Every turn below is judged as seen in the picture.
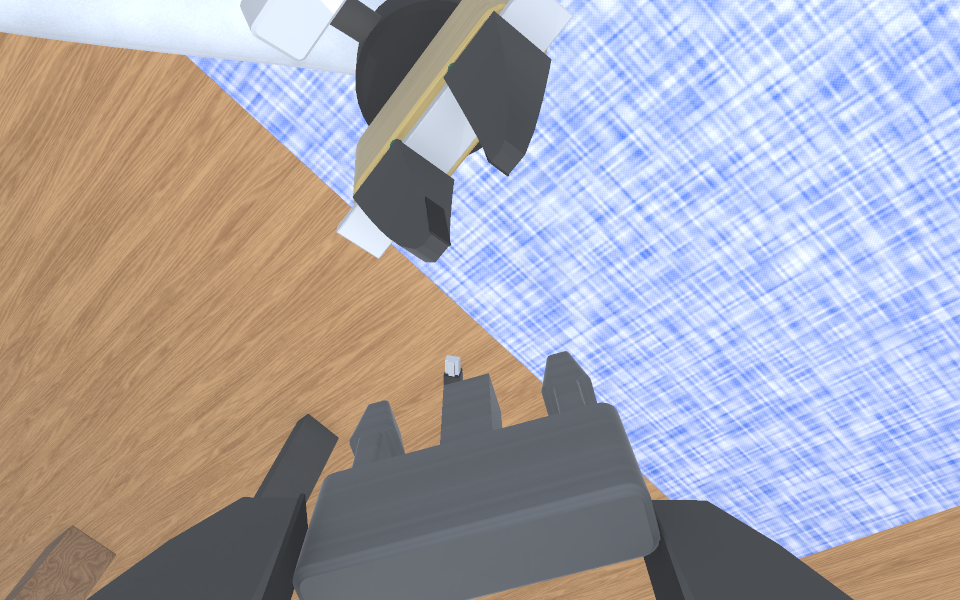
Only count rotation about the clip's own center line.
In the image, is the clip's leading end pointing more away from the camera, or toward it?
away

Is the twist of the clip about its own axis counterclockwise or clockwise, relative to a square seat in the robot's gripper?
counterclockwise
